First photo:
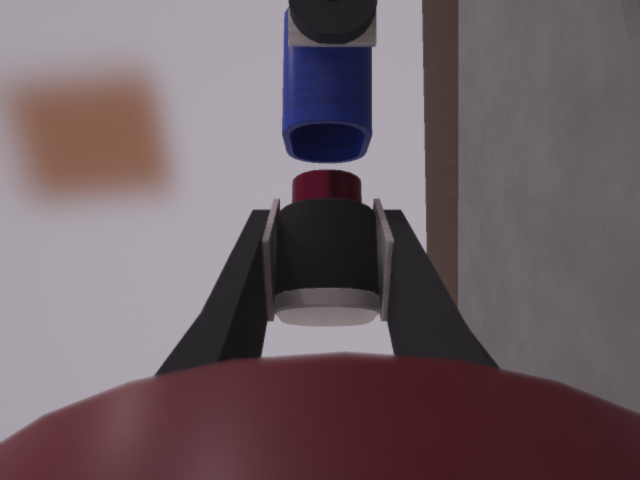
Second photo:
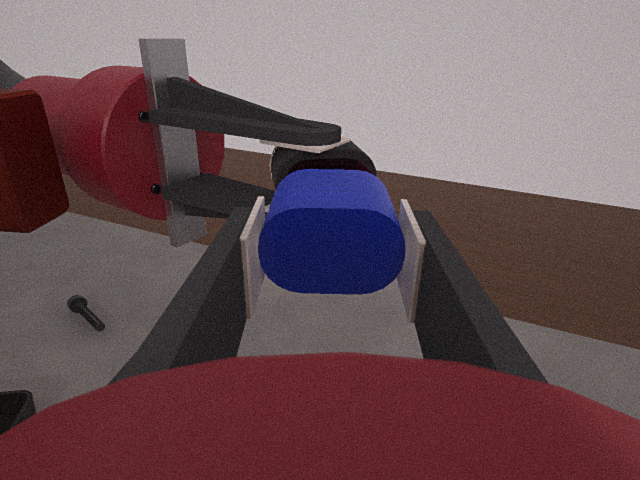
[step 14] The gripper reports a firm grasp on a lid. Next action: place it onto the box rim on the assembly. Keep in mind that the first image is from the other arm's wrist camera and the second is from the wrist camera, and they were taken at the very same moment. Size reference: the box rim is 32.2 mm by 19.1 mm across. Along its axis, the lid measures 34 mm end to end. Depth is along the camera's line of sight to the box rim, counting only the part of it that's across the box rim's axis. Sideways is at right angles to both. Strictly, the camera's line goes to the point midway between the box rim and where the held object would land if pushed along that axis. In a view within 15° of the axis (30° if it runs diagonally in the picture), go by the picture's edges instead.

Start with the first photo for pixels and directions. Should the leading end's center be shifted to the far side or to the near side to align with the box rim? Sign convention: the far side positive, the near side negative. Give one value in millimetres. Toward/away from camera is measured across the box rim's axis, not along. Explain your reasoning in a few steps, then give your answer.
The first photo: leading end at [326, 145], box rim at [326, 195]
The second photo: leading end at [331, 206], box rim at [332, 191]
Let g be the gap along the axis, d the offset away from the first photo's camera, and s the offset to the right in the first photo
s ≈ 0.1 mm
In the first photo it looks 14.6 mm out along the axis: 0.91 g - 0.41 d = 14.6
In the second photo it looks -2.9 mm across the axis (right is positive): 0.84 d - 0.55 s = -2.9
Solving: g = 14.5 mm, d = -3.4 mm
Final answer: 3.4
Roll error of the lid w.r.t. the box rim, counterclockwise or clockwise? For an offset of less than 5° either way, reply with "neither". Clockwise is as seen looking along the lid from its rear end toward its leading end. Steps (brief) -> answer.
Across its leading end, its midline runs from [284, 145] to [369, 145]
Matched to the box rim, that would run from [284, 145] to [369, 145]
So it's rolled about 0°
Final answer: neither
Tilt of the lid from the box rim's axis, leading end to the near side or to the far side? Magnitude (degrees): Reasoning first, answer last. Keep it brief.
Leading end at [326, 145]
20 mm back along its center line: [327, 80]
If it were straight, that would be at [326, 88]
The difference has a component of 8.9 px to the near side
At about 2.16 px/mm, that's 8.9 / 2.16 = 4.1 mm
Its rear end leans asin(4.1 / 20) = 12° that way, so its leading end points to the far side
Final answer: 12° to the far side
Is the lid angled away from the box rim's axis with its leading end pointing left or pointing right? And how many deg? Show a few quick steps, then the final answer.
Leading end at [326, 145]
20 mm back along its center line: [327, 80]
If it were straight, that would be at [326, 88]
The difference has a component of 0.7 px right
At about 3.29 px/mm, that's 0.7 / 3.29 = 0.2 mm
Its rear end leans asin(0.2 / 20) = 1° that way, so its leading end points left
Final answer: 1° left
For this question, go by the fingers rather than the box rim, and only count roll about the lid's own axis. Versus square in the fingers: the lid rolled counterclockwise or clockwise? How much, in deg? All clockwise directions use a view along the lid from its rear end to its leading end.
0°
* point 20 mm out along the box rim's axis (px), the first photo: [326, 135]
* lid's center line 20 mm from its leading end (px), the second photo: [331, 231]
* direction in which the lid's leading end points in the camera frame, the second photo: [0.02, -0.44, 0.90]
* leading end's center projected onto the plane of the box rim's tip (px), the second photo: [323, 191]
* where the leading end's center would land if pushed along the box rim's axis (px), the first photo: [326, 190]
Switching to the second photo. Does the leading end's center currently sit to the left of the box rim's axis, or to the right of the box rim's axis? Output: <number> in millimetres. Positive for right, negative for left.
-3.0
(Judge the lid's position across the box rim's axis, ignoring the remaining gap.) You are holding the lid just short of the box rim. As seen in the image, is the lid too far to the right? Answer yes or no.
No
